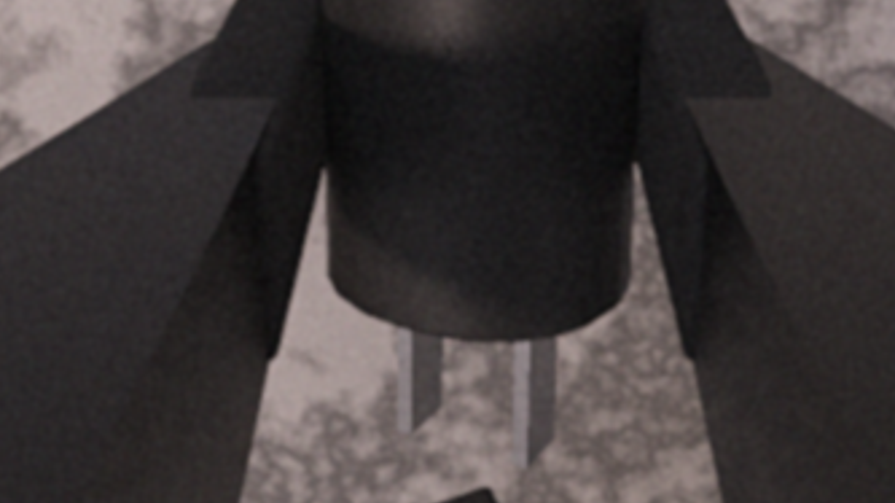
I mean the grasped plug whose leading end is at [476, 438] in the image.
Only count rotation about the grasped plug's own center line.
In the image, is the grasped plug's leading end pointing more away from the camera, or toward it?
Away
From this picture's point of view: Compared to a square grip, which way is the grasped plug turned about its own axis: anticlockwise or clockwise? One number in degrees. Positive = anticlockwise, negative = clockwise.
-27.9
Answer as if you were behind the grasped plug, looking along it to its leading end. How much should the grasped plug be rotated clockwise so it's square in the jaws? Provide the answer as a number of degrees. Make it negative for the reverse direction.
-27.9
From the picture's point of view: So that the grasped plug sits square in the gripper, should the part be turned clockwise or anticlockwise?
Anticlockwise
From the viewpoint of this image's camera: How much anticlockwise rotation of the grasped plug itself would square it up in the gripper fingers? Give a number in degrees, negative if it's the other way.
+27.9
